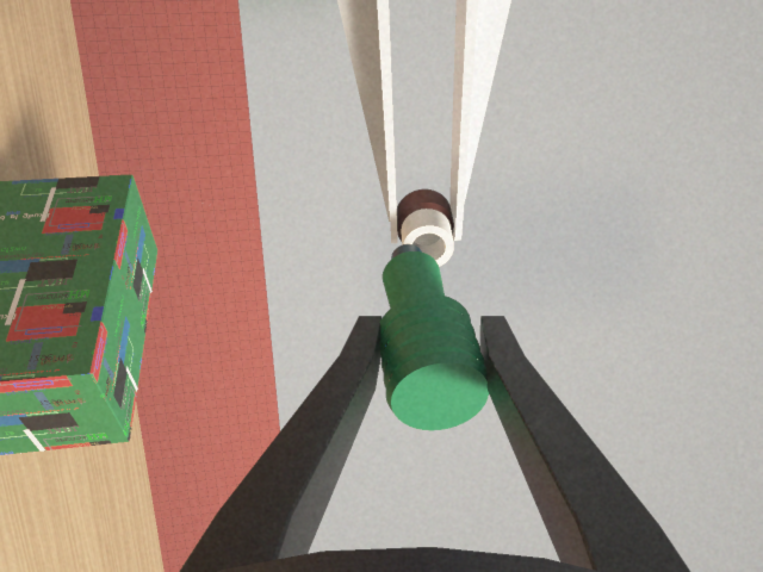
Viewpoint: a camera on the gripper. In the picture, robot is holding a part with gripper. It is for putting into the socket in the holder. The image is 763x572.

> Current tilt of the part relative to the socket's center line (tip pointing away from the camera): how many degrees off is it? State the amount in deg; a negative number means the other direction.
-2
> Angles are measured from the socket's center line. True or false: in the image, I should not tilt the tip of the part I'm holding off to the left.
True
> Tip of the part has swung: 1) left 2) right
1
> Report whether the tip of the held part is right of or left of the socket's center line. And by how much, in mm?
left, 7.1 mm
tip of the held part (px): (406, 256)
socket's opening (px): (428, 247)
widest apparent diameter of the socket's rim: 34 px
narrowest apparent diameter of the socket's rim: 28 px
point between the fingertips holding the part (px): (430, 331)
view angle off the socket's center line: 33°
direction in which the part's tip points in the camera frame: [-0.10, -0.61, 0.79]
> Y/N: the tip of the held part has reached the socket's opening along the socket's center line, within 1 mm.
no
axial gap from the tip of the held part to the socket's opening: 4.4 mm
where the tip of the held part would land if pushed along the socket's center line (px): (406, 249)
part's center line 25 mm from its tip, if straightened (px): (410, 304)
